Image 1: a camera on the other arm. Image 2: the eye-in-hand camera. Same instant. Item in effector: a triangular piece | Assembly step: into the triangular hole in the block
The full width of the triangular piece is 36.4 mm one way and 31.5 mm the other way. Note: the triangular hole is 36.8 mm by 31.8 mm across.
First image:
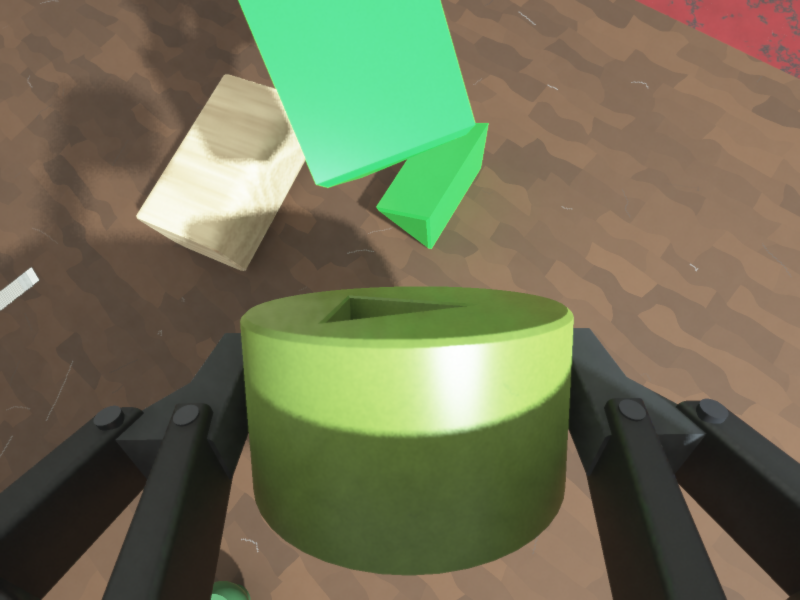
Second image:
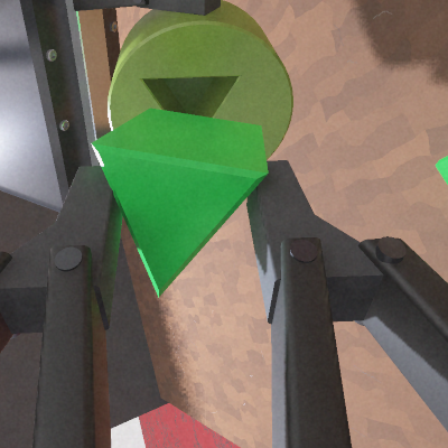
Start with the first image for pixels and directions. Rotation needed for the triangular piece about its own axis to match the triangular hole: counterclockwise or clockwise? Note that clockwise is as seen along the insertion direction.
Counterclockwise

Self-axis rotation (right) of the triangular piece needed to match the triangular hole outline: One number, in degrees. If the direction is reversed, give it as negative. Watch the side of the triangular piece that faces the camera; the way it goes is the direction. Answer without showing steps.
8

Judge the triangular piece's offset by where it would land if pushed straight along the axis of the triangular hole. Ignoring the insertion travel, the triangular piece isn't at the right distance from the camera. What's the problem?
It's too far from the camera.

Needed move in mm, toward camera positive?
1.7 mm

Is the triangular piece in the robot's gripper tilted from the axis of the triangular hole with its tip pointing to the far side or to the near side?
Far side

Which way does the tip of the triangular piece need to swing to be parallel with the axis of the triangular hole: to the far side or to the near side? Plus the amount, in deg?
9° to the near side

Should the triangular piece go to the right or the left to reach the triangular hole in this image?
The left

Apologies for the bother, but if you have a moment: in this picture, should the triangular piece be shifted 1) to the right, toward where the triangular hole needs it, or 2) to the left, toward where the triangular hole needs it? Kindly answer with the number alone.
2

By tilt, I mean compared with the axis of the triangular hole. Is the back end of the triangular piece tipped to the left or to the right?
left

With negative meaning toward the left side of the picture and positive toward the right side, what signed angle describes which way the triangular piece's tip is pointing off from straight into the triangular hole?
+20°

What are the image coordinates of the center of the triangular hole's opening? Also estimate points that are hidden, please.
(384,305)

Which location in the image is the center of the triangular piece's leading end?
(385,166)

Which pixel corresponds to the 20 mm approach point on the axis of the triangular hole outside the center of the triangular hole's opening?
(382,217)

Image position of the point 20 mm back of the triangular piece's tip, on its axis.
(350,71)

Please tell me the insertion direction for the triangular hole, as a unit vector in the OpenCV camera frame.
[0.02, 0.99, 0.14]

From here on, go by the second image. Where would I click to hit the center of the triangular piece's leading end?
(200,147)

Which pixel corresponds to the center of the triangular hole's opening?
(191,103)

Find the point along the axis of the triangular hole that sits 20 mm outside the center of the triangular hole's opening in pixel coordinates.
(193,128)

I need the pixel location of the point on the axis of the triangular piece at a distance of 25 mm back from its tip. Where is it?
(190,167)

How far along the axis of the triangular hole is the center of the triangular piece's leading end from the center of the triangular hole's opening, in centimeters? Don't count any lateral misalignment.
3.11 cm

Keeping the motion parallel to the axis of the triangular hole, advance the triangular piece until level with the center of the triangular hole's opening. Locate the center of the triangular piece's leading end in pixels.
(195,105)

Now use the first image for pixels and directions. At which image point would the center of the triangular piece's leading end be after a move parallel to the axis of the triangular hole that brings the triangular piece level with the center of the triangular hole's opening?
(388,304)
